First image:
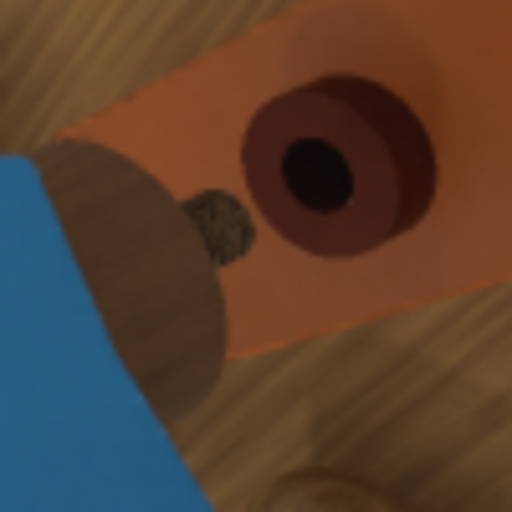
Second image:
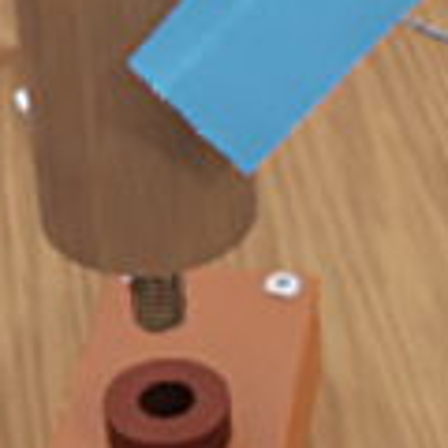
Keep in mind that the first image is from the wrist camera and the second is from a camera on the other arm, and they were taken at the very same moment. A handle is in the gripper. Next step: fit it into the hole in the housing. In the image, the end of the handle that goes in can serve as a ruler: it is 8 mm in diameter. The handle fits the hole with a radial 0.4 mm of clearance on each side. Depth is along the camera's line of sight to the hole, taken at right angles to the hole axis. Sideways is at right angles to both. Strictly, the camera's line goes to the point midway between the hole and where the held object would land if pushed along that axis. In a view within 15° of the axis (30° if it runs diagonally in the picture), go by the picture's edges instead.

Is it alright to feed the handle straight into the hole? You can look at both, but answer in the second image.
Yes. It's lined up and straight, so push it straight in.
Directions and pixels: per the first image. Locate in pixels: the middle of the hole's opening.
(316, 175)
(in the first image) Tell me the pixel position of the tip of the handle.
(224, 222)
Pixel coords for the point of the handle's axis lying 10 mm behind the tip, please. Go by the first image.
(161, 253)
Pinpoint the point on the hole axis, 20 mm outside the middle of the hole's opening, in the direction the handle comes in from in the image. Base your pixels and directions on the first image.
(197, 233)
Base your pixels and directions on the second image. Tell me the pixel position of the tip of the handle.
(160, 317)
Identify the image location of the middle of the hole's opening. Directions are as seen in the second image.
(166, 399)
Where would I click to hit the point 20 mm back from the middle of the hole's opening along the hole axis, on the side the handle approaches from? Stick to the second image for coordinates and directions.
(155, 295)
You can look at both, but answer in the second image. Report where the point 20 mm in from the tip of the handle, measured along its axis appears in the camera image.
(148, 203)
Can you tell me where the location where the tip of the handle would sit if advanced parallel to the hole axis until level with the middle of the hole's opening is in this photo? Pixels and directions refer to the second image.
(168, 399)
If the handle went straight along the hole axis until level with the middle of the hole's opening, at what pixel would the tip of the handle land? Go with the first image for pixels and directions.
(318, 177)
